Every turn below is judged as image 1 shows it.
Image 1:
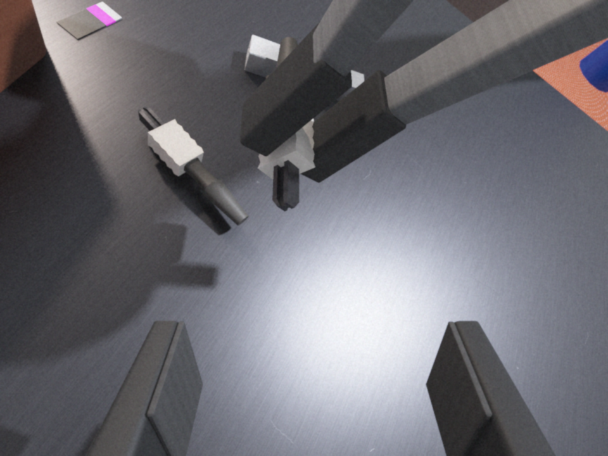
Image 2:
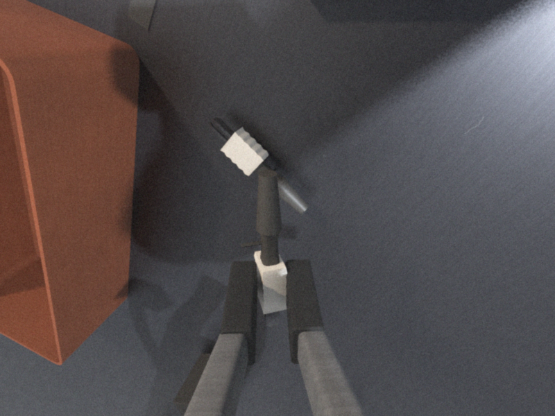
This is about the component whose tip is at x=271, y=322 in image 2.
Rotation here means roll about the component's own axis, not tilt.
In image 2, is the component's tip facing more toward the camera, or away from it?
Away
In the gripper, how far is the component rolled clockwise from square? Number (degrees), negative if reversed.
14
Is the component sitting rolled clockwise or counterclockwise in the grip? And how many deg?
14° clockwise
